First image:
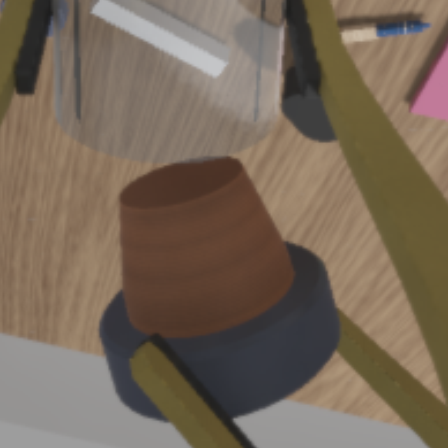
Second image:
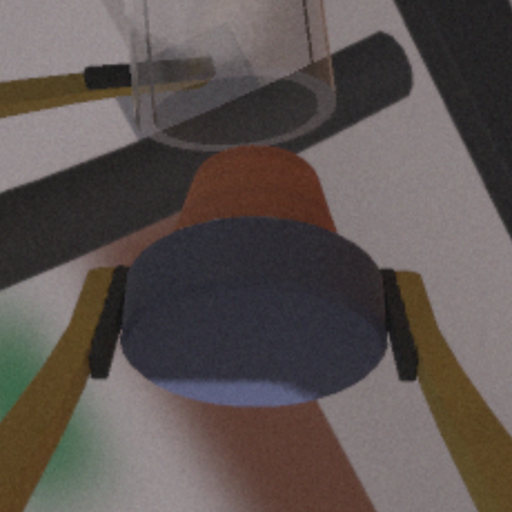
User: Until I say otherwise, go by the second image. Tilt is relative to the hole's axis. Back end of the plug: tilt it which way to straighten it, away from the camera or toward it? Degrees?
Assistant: Away from the camera, 20°
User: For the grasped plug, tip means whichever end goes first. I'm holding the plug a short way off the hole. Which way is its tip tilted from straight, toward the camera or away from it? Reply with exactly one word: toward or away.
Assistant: away
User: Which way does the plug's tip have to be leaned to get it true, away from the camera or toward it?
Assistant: Toward
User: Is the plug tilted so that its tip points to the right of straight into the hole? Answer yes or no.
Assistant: yes
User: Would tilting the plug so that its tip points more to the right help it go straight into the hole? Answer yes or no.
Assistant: no
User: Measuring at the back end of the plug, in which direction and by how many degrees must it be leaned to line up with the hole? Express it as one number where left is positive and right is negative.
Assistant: -6°
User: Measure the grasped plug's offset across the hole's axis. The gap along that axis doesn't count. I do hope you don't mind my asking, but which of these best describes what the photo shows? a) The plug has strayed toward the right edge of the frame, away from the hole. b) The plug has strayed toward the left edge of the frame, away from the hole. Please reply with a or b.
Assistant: a
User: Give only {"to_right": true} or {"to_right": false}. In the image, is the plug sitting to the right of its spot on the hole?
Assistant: {"to_right": true}
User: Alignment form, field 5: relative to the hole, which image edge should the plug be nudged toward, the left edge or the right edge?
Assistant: Left edge
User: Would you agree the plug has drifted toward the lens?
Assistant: Yes
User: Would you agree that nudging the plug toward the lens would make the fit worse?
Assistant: Yes
